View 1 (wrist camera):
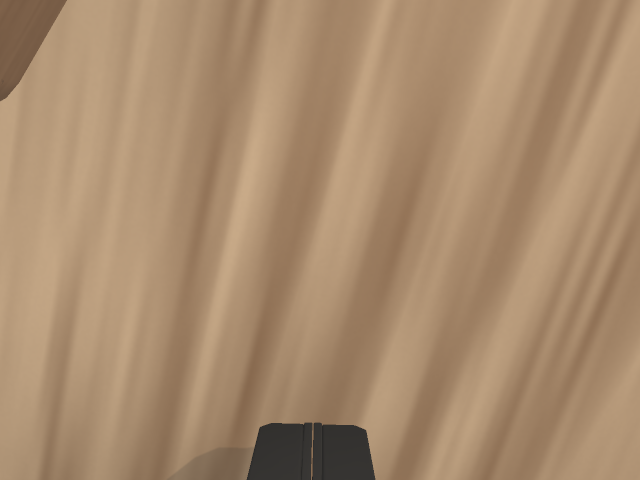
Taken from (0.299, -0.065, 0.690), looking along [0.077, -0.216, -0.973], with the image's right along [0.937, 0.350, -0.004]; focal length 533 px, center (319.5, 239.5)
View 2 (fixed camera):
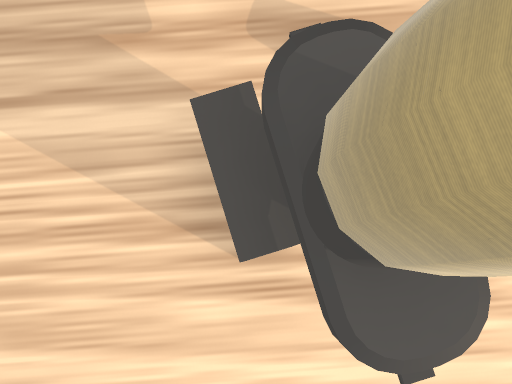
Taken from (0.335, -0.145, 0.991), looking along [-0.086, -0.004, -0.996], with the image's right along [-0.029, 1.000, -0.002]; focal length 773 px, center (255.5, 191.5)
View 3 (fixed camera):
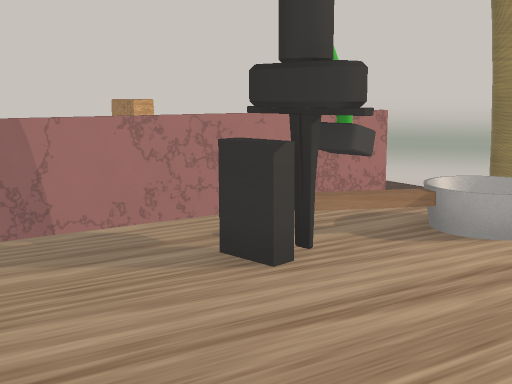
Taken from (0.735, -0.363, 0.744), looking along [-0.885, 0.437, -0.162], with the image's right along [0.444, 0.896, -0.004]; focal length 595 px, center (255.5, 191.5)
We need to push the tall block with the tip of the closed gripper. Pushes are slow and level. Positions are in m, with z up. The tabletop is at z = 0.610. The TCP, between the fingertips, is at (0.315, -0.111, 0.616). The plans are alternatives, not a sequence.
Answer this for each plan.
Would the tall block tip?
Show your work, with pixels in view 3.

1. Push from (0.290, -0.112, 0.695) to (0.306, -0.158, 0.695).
Center of mass: (255, 199)
Path: (288, 151) to (248, 155)
The push is 0.085 m up, and the edge of the base is 0.012 m past the center of mass.
Tipping takes table friction over about 0.1, and most tables have more.
Answer: Yes

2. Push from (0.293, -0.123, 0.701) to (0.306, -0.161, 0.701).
Center of mass: (255, 199)
Path: (279, 145) to (245, 148)
The push is 0.091 m up, and the edge of the base is 0.012 m past the center of mass.
Tipping takes table friction over about 0.1, and most tables have more.
Answer: Yes
